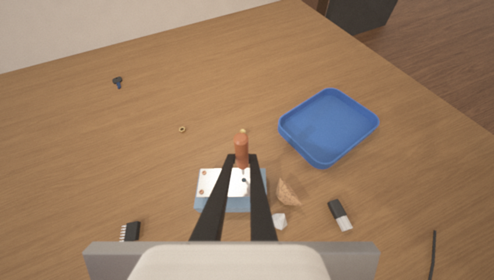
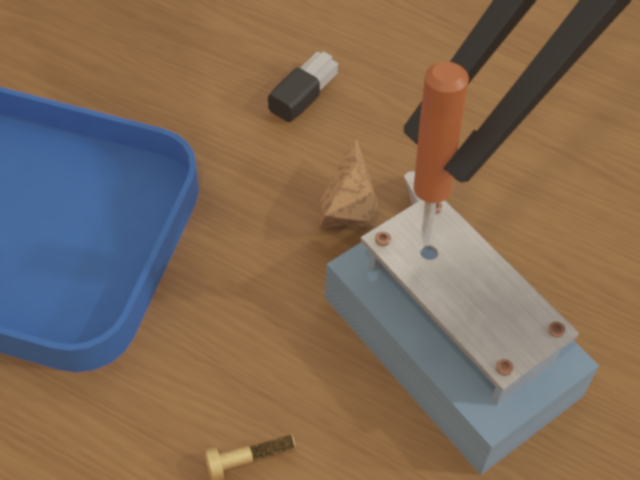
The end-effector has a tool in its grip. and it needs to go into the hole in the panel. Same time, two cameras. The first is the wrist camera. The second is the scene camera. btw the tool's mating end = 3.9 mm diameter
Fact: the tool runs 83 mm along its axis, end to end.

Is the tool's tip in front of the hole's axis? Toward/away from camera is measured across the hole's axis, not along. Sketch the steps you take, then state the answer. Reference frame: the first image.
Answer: The first image: tip at (243, 175), hole at (243, 179)
The second image: tip at (425, 245), hole at (429, 252)
Let g be the gap along the axis, d the offset away from the first image's camera, and s the offset to the right in the first image
s ≈ 0.5 mm
In the first image it looks 5.4 mm out along the axis: 0.36 g + 0.93 d = 5.4
In the second image it looks 2.1 mm out along the axis: 0.57 g - 0.73 d + 0.37 s = 2.1
Solving: g = 7.2 mm, d = 3.0 mm
Final answer: No

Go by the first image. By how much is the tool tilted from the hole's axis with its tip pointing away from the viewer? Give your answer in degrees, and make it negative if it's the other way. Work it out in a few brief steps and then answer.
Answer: Tip at (243, 175)
50 mm back along its center line: (242, 155)
If it were straight, that would be at (239, 155)
The difference has a component of 0.8 px toward the viewer
At about 0.91 px/mm, that's 0.8 / 0.91 = 0.9 mm
Its top leans asin(0.9 / 50) = 1° that way, so its tip points away from the viewer
Final answer: 1

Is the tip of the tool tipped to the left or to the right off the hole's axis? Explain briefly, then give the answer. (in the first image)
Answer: Tip at (243, 175)
50 mm back along its center line: (242, 155)
If it were straight, that would be at (239, 155)
The difference has a component of 2.9 px to the right
At about 1.03 px/mm, that's 2.9 / 1.03 = 2.8 mm
Its top leans asin(2.8 / 50) = 3° that way, so its tip points to the left
Final answer: Left
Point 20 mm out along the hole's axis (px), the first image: (242, 173)
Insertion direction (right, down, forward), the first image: [0.06, 0.55, 0.84]
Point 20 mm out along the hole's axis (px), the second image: (435, 219)
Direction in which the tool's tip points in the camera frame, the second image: [0.00, 0.61, 0.79]
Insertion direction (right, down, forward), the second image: [-0.04, 0.57, 0.82]
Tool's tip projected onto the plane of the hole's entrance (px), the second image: (422, 256)
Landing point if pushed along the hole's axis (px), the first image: (243, 177)
